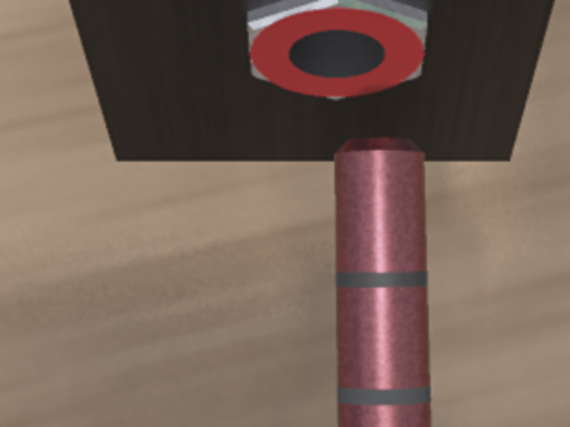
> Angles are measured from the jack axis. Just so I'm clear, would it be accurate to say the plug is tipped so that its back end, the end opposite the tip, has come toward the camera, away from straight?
No
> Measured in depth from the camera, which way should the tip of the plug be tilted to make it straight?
Away from the camera
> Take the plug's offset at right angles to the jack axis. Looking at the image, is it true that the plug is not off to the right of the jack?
No
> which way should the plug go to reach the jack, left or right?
left
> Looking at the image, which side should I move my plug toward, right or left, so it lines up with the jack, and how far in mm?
Left, 2.9 mm
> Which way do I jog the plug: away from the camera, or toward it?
toward
